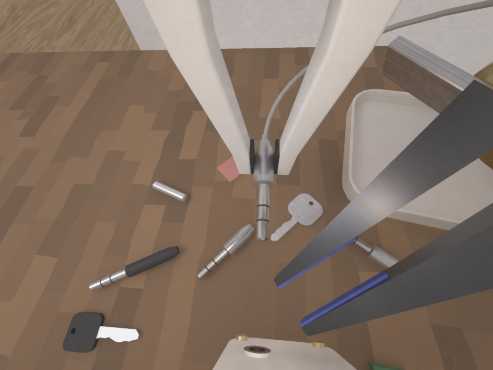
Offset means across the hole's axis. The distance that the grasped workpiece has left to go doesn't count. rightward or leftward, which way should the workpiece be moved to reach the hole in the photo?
leftward
